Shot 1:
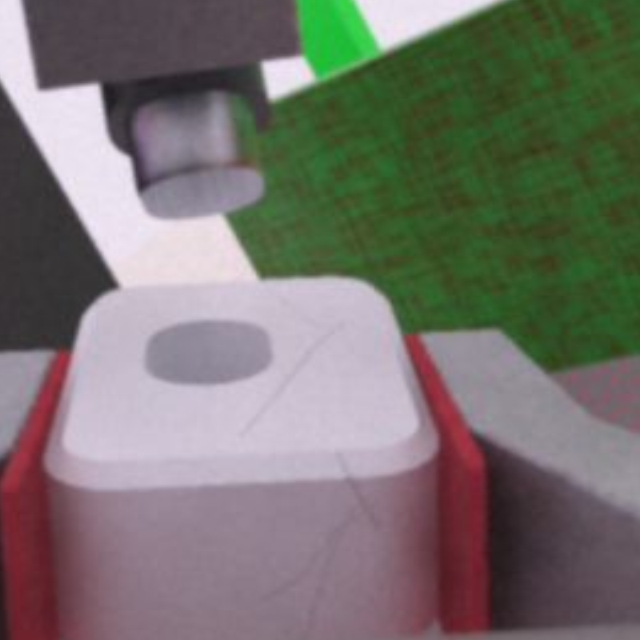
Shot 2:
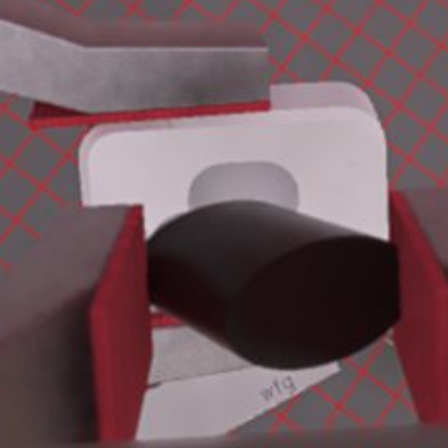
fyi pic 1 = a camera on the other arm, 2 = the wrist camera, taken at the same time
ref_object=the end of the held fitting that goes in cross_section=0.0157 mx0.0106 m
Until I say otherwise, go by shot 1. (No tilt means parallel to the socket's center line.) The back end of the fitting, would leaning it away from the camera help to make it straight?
No

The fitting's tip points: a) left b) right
b

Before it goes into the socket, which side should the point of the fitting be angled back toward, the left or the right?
It should be angled back toward the left.

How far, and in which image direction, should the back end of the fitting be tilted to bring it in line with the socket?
7° to the right

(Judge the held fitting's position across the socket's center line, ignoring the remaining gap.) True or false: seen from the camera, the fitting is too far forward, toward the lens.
True
